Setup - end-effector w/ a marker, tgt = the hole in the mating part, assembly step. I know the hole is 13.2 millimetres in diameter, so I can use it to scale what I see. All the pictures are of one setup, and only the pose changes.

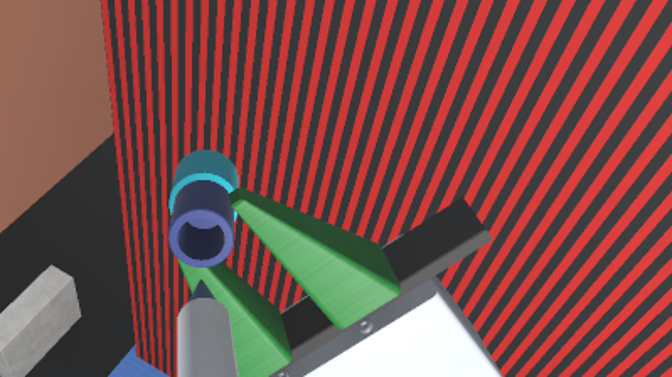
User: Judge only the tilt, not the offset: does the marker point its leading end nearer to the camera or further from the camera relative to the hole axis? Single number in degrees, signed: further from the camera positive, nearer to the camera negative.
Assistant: 4
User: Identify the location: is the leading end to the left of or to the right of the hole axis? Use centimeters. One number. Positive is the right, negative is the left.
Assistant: 0.1
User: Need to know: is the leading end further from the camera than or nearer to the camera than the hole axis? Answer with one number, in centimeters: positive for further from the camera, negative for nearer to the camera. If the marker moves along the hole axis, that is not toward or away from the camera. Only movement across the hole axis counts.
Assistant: 0.2
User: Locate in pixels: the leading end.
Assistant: (201, 281)
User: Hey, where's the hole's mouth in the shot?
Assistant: (201, 239)
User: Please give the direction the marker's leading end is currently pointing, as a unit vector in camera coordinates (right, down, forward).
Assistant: [-0.13, -0.43, 0.90]

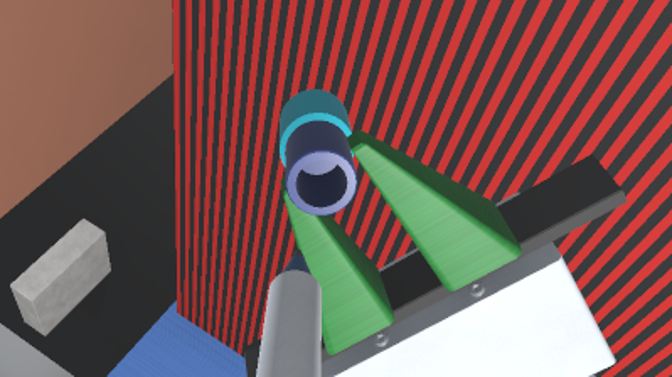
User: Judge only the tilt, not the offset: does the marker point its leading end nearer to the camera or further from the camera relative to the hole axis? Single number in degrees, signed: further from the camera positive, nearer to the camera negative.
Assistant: 3
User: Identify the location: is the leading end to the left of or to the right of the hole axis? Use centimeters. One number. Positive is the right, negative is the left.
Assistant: -0.7
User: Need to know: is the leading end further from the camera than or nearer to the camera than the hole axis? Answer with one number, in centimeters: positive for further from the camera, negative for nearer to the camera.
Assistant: 1.2
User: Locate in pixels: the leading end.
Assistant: (298, 251)
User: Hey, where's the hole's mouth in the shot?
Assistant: (321, 184)
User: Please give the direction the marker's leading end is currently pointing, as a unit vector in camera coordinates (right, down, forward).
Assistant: [0.06, -0.49, 0.87]
